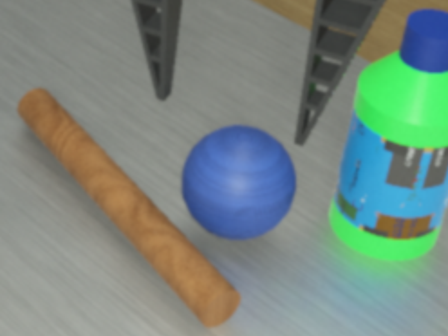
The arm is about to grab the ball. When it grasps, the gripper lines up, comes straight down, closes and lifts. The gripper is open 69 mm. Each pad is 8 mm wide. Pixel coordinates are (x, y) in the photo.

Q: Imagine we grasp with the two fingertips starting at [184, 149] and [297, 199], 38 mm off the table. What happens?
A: It's held firmly, and lifts cleanly.
